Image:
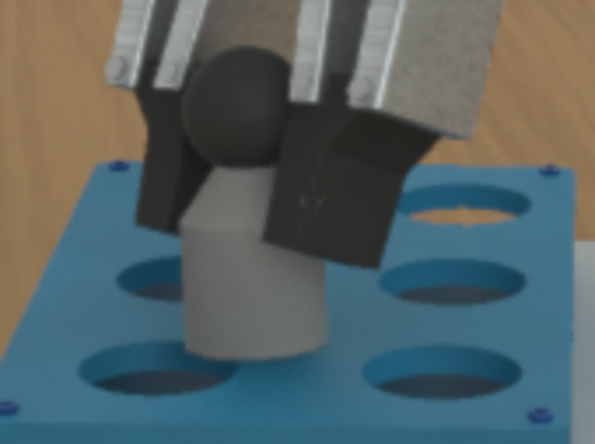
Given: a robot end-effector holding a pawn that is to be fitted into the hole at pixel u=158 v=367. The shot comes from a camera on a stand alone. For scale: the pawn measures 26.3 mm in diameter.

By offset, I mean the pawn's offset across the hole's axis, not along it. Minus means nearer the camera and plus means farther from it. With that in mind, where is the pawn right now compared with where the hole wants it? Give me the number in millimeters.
+5.2 mm
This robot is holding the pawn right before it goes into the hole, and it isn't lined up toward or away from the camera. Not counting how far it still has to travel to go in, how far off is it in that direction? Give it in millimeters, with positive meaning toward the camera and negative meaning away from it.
-5.2 mm
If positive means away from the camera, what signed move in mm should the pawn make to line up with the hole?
-5.2 mm
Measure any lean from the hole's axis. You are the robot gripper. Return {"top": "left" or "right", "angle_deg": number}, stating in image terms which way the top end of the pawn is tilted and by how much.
{"top": "left", "angle_deg": 2}
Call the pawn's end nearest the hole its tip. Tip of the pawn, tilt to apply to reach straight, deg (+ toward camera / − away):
-8°
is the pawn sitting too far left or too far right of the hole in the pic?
too far right
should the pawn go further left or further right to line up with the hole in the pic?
further left
